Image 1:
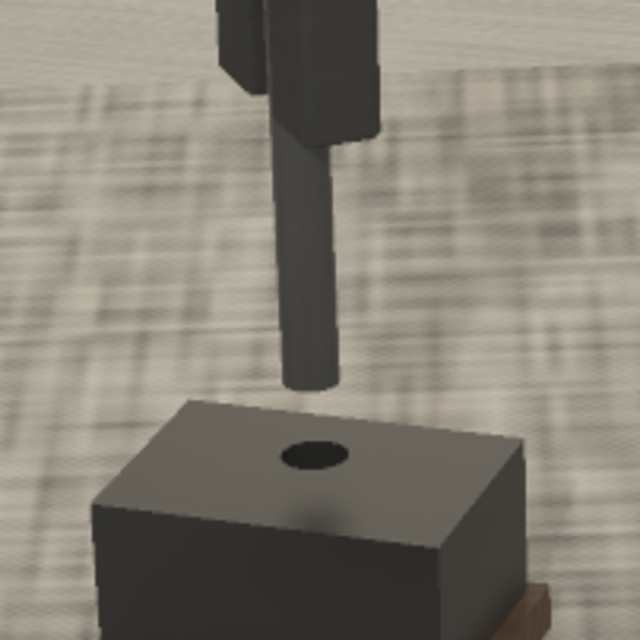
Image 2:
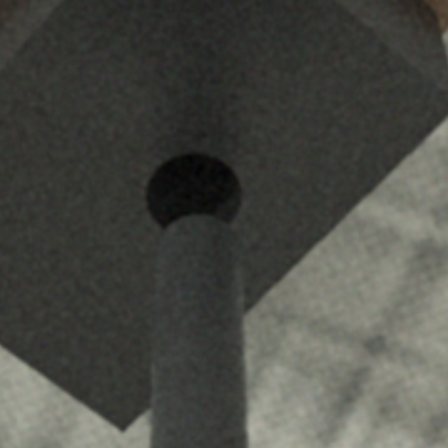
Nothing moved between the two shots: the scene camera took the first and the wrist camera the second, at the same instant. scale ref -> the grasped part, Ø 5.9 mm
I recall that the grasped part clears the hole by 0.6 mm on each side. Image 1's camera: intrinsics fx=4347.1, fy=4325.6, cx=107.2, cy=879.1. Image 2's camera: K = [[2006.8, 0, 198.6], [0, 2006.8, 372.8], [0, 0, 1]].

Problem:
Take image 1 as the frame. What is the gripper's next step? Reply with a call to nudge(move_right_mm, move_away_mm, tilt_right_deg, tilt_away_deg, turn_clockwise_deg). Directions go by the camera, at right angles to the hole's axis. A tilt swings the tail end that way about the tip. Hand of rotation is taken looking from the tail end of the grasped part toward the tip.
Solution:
nudge(0.0, -0.4, 0, 0, 0)
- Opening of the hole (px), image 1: x=314, y=455
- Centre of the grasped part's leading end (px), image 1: x=311, y=380
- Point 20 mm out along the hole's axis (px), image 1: x=306, y=274
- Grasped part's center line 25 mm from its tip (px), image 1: x=300, y=148
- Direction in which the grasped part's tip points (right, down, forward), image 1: [0.07, 0.86, 0.51]
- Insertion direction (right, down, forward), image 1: [0.07, 0.86, 0.51]
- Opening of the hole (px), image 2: x=193, y=196
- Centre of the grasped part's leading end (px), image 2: x=199, y=252
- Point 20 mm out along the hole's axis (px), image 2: x=193, y=340
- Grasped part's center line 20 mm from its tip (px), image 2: x=199, y=412
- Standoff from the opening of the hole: 8 mm
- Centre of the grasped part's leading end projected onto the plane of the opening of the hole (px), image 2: x=199, y=198
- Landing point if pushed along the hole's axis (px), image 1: x=314, y=453
